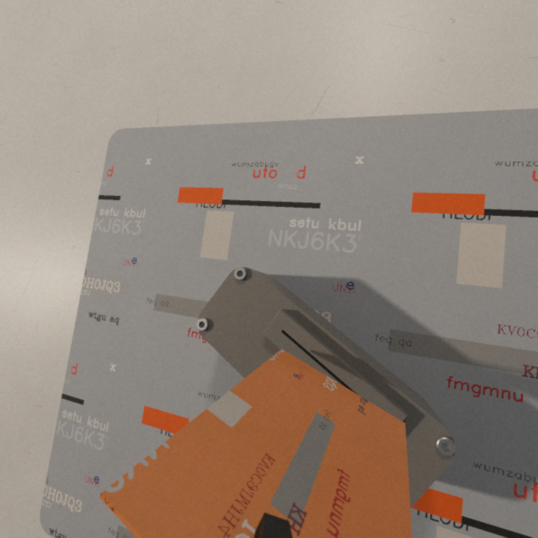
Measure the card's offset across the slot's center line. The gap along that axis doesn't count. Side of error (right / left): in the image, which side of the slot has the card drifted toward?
Right

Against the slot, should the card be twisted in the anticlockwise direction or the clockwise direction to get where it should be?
clockwise

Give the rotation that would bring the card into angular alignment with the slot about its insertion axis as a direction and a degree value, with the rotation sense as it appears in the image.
clockwise 12 deg

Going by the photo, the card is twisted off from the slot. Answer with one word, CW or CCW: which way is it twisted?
CCW

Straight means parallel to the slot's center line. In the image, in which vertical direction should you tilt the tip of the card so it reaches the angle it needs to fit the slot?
Down

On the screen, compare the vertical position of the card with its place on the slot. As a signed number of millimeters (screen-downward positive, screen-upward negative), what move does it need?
-2.7 mm

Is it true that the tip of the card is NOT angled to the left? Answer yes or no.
yes
